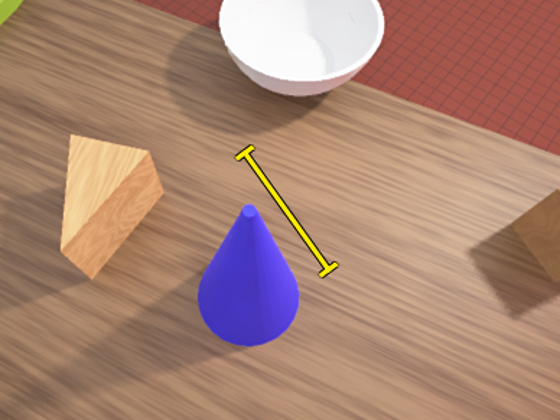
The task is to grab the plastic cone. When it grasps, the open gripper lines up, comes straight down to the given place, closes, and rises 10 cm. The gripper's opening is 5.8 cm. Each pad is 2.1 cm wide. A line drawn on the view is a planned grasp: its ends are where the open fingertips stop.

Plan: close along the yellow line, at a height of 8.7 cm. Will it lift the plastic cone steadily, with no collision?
No
